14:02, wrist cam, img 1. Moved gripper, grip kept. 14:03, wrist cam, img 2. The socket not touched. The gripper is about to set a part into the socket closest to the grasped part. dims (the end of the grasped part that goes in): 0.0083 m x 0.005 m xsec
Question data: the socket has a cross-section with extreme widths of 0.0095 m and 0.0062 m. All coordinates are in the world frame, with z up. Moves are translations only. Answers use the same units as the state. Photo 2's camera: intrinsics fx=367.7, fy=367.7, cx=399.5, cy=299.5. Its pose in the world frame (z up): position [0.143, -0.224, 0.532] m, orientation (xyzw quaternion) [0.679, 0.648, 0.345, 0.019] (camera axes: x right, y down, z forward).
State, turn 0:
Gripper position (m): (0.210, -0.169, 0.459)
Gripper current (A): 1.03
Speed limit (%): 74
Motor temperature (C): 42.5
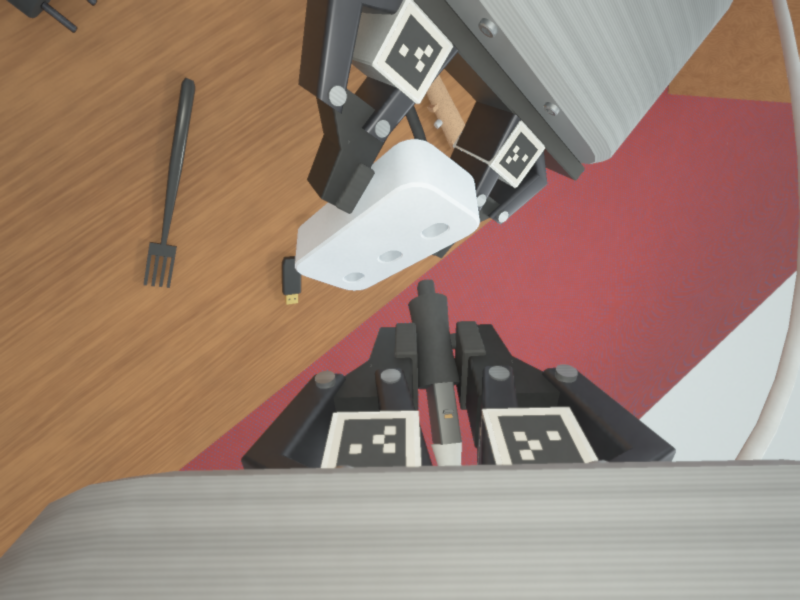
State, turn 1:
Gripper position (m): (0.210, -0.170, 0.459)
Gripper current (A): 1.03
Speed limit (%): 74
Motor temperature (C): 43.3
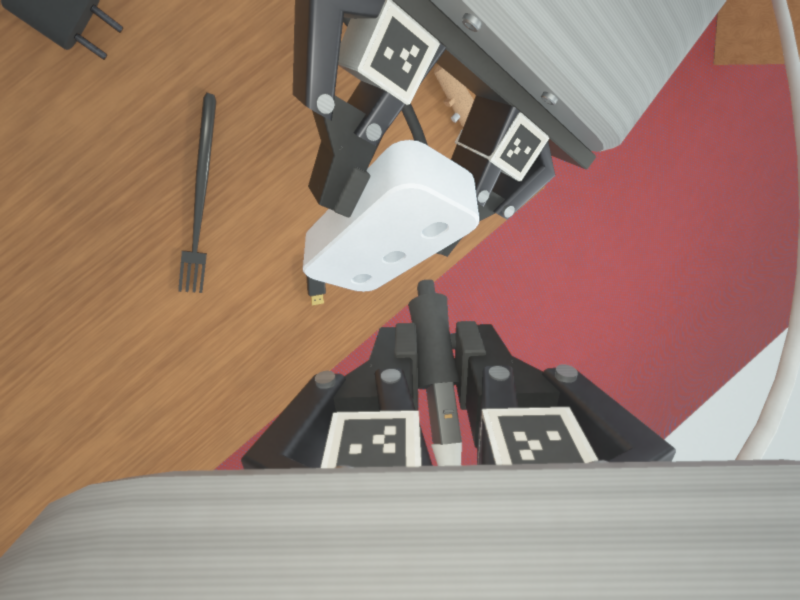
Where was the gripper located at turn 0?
(0.210, -0.169, 0.459)
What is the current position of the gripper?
(0.210, -0.170, 0.459)
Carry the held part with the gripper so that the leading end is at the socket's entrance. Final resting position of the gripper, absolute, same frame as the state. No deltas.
(0.196, -0.163, 0.449)
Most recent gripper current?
1.03 A
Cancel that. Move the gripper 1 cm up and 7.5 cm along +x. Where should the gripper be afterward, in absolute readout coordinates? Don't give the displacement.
(0.285, -0.170, 0.469)
